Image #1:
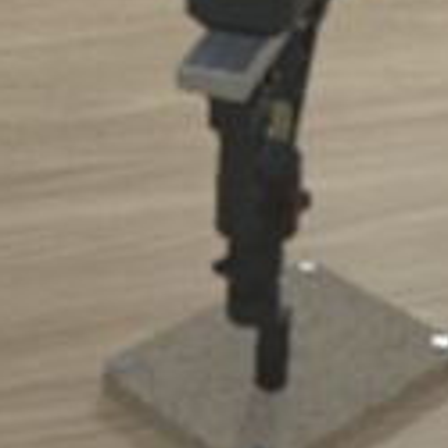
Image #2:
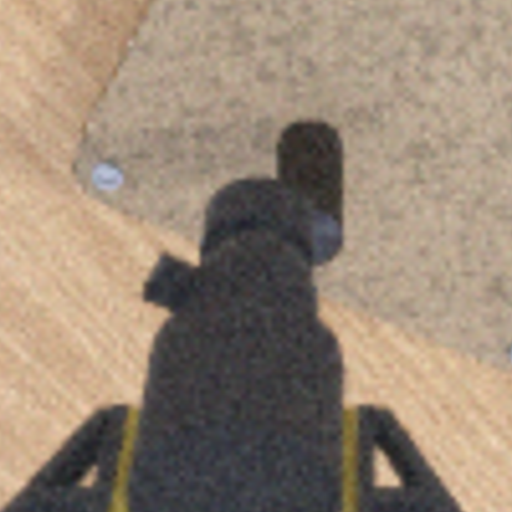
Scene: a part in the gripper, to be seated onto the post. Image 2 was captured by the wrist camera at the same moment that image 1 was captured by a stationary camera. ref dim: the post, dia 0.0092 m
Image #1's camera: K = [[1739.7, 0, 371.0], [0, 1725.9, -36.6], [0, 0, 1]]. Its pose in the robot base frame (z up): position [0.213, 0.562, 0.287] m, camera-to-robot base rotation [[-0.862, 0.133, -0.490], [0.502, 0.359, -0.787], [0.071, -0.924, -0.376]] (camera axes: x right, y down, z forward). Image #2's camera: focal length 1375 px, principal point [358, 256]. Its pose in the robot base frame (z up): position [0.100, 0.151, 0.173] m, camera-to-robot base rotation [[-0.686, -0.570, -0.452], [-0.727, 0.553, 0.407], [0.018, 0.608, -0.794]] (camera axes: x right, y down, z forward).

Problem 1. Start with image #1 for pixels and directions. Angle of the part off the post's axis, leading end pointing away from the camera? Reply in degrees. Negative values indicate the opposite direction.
1.0

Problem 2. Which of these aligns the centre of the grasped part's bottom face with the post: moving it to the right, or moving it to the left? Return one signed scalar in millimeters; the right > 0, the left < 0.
5.7

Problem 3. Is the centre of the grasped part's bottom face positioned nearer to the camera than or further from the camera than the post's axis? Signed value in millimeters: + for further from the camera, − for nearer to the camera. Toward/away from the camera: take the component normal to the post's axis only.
-4.5

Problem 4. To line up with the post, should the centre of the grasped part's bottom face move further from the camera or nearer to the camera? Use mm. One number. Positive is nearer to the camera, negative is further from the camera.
-4.5
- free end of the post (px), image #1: [275, 306]
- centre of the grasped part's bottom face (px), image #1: [252, 314]
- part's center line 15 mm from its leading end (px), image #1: [254, 265]
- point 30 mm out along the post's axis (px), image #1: [281, 206]
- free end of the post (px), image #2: [308, 247]
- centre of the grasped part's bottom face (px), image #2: [260, 221]
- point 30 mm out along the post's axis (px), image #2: [305, 411]
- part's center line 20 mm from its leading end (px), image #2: [251, 324]
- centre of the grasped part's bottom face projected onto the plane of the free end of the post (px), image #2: [261, 219]
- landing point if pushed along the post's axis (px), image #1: [252, 315]

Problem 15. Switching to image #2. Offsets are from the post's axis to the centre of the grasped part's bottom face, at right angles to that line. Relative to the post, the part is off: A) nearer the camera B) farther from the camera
A

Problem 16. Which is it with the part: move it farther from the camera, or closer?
Move it farther from the camera, 4.0 mm.
